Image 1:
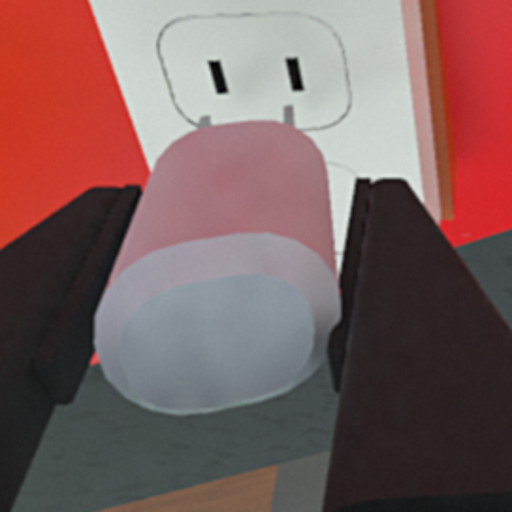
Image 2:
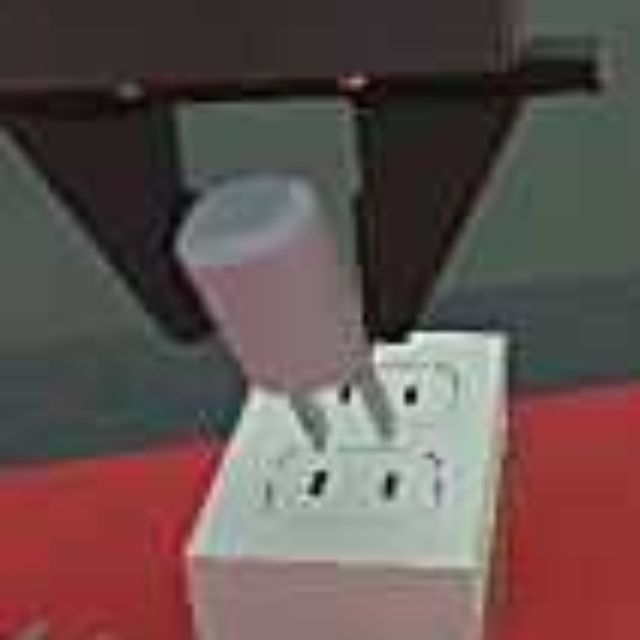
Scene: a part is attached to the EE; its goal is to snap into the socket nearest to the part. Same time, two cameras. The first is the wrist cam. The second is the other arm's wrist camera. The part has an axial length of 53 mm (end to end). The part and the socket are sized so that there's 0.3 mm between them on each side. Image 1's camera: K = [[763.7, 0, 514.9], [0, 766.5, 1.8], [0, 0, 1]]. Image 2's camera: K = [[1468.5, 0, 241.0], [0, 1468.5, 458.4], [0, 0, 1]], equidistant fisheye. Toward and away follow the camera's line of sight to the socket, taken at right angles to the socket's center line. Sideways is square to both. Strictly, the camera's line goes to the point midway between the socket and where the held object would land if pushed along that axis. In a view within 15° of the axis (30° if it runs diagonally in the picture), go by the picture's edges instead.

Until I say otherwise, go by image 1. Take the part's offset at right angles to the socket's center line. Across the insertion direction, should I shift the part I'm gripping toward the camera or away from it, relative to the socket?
I should shift it toward the camera.
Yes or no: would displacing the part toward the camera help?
Yes
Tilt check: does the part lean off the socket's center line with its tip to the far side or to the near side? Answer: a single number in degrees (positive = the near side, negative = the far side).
-21
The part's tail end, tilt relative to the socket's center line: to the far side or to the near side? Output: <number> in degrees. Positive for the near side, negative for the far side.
21
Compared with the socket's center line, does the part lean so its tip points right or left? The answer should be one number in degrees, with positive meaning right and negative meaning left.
-5
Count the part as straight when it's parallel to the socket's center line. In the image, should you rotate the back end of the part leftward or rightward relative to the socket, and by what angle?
Leftward, 5°
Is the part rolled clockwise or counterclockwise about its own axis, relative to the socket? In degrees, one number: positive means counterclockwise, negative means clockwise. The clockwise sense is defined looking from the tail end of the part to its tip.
-2
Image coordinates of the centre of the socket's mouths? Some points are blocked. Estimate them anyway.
(256, 75)
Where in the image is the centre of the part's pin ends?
(249, 127)
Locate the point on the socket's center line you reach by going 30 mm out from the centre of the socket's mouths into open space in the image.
(197, 210)
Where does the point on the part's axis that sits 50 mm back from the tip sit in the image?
(223, 321)
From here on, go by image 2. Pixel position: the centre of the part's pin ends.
(357, 434)
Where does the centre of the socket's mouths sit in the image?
(354, 484)
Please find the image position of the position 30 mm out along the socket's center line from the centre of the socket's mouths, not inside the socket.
(342, 334)
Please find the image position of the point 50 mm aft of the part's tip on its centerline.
(245, 224)
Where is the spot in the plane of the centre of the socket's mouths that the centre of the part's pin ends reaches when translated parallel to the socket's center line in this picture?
(359, 468)
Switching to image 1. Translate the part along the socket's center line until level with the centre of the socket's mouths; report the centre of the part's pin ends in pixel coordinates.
(261, 100)
